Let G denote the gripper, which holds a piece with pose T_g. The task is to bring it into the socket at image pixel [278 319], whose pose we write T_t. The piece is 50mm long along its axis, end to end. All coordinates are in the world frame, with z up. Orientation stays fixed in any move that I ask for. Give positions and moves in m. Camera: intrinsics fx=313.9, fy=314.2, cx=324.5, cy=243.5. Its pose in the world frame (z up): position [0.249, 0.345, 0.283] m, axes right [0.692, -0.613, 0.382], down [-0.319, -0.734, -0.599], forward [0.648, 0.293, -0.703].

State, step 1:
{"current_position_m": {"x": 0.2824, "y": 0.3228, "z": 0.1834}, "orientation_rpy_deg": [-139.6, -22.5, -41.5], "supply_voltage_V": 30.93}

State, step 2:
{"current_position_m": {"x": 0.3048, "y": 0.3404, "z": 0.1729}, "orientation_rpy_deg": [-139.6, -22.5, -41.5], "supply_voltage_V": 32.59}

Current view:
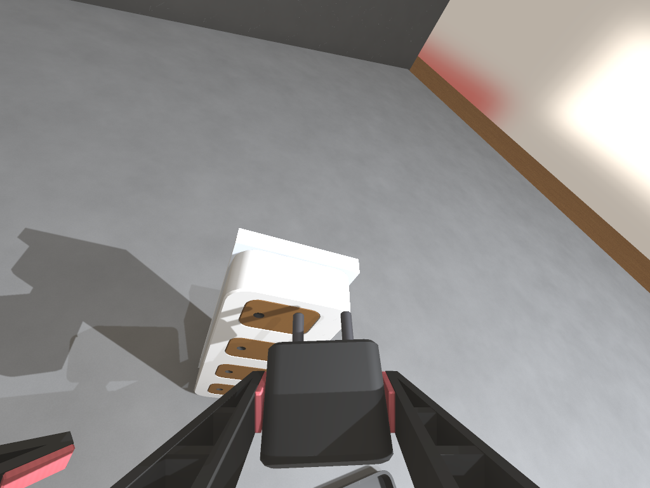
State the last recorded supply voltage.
32.59 V

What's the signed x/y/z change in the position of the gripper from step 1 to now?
{"x": 0.0224, "y": 0.0176, "z": -0.0105}

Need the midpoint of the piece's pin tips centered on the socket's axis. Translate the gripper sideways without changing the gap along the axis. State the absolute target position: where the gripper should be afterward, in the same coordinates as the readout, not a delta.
{"x": 0.2966, "y": 0.3477, "z": 0.1458}

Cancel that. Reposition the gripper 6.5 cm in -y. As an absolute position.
{"x": 0.3048, "y": 0.2754, "z": 0.1729}
